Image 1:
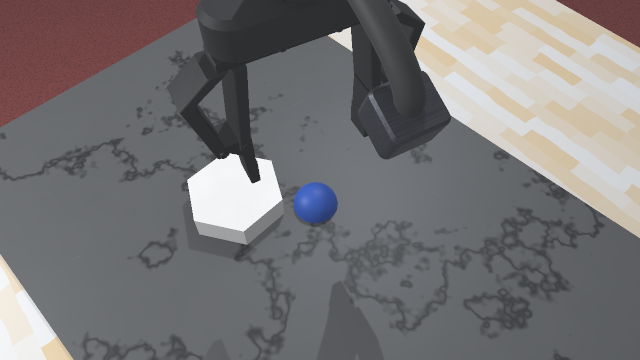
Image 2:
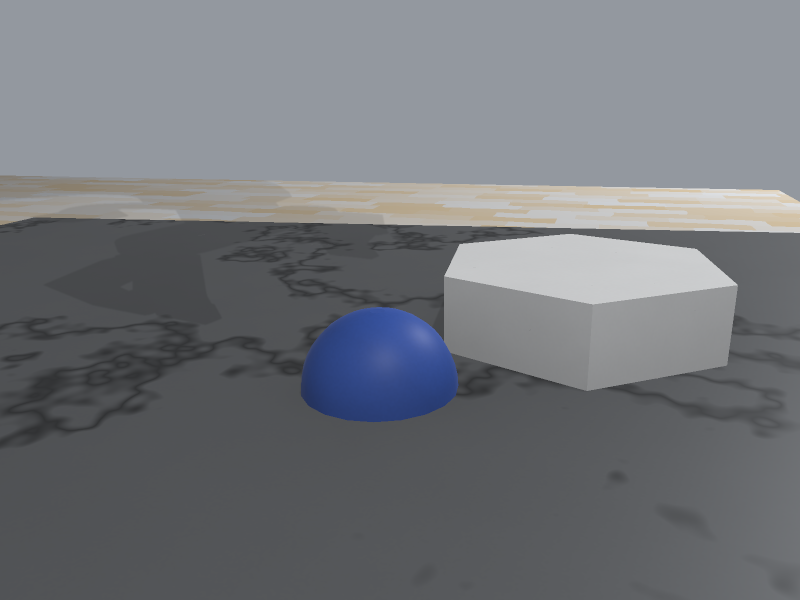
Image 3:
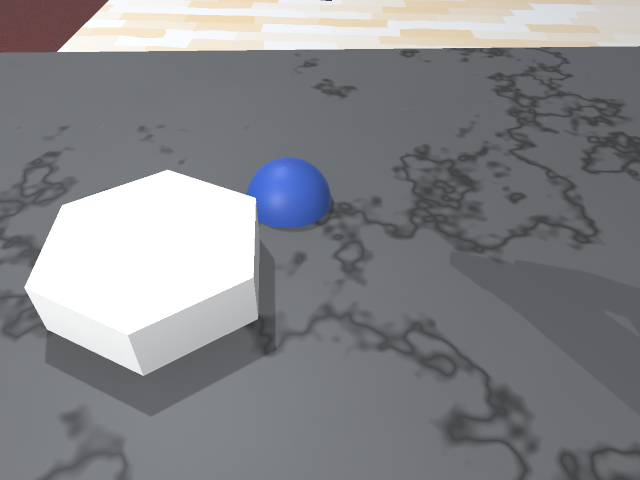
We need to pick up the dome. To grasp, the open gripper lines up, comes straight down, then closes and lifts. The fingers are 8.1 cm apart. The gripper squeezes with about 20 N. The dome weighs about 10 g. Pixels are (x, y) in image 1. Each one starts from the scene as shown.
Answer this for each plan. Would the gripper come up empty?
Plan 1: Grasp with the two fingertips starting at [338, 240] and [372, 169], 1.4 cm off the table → Yes
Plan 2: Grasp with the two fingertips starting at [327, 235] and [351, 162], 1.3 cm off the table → Yes
